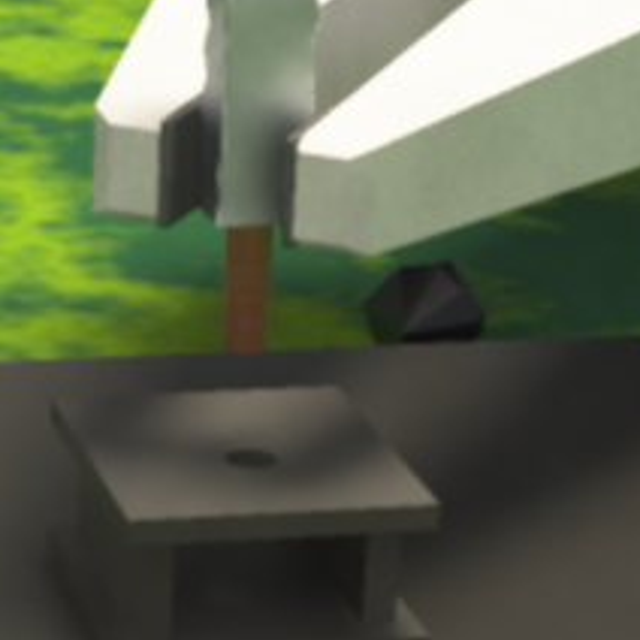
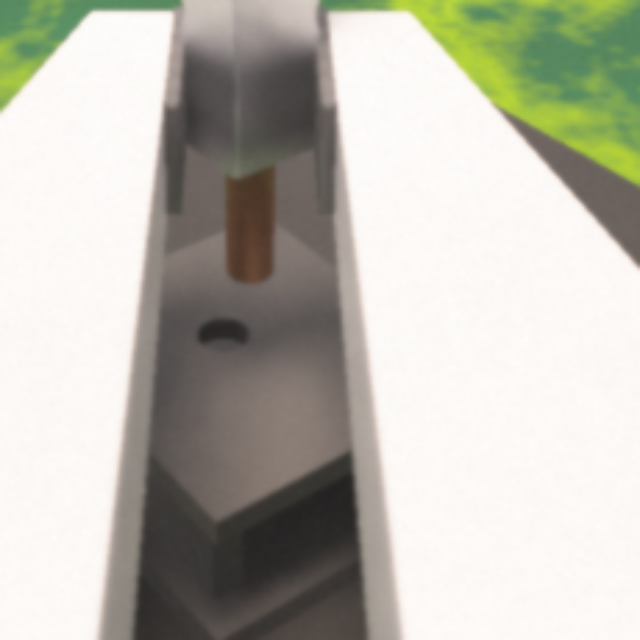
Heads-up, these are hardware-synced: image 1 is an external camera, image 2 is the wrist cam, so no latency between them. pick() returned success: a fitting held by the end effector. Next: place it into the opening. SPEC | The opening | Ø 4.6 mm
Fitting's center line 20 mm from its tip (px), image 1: (255, 124)
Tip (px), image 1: (244, 346)
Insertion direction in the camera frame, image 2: [0.00, 0.91, 0.42]
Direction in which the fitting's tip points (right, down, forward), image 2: [0.00, 0.91, 0.42]
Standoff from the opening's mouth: 0.90 cm
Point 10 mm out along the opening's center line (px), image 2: (222, 238)
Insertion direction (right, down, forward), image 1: [-0.04, 0.94, 0.33]

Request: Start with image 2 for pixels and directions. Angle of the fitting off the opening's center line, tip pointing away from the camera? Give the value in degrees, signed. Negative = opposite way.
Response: 0
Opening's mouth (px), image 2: (223, 334)

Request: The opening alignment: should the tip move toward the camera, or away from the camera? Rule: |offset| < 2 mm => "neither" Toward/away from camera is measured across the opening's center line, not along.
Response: Away

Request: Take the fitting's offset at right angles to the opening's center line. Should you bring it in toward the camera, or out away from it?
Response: Out away from it
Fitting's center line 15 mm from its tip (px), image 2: (249, 111)
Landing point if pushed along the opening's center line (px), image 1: (239, 443)
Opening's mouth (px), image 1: (251, 458)
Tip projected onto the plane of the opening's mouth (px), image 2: (250, 357)
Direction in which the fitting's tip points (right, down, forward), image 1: [-0.04, 0.94, 0.33]
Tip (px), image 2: (249, 270)

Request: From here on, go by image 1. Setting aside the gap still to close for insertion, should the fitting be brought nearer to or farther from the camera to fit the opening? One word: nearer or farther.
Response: nearer

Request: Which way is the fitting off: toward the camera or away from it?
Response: Away from the camera, 3.7 mm.
